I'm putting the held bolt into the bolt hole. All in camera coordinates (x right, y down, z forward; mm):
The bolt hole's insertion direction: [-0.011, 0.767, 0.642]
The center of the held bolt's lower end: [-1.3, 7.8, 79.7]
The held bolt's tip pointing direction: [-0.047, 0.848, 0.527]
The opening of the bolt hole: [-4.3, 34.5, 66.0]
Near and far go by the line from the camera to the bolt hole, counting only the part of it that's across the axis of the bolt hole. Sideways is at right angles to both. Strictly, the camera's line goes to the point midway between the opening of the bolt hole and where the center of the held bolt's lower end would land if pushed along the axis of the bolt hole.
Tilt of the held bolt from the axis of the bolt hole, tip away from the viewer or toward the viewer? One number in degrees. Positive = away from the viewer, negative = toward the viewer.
-8.0
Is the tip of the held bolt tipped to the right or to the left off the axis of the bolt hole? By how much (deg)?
2.5 deg left
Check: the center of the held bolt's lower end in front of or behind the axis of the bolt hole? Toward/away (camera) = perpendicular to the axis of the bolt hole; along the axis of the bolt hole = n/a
behind
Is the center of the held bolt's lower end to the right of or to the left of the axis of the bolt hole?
right
